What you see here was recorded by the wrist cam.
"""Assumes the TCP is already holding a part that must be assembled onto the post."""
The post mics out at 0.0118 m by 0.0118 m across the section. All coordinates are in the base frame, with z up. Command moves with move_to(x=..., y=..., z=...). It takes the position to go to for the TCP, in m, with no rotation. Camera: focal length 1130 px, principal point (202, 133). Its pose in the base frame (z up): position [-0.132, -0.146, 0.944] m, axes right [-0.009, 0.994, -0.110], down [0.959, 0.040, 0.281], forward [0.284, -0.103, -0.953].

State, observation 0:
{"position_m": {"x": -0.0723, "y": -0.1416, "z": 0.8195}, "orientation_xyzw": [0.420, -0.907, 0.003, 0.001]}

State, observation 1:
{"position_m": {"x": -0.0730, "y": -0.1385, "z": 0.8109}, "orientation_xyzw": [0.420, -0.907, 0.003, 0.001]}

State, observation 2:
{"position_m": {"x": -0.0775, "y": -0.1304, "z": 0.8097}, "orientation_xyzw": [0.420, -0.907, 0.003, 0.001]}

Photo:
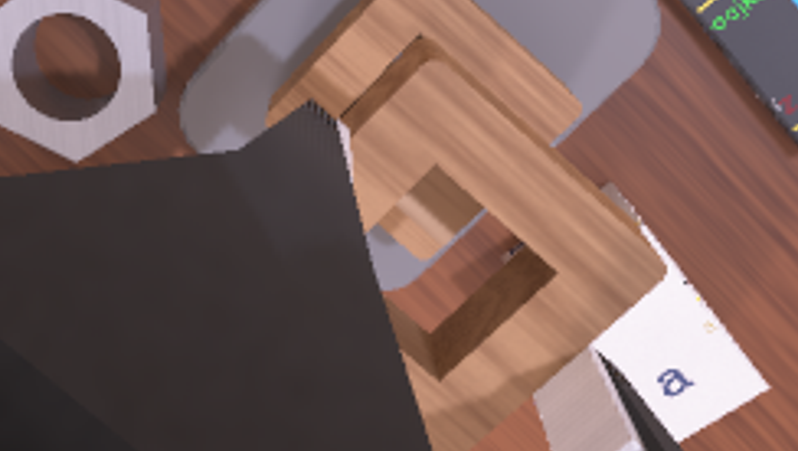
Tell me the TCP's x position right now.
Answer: -0.0775 m
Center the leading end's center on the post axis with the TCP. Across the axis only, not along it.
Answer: move_to(x=-0.0810, y=-0.1280, z=0.8097)
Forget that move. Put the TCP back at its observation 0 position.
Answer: move_to(x=-0.0723, y=-0.1416, z=0.8195)
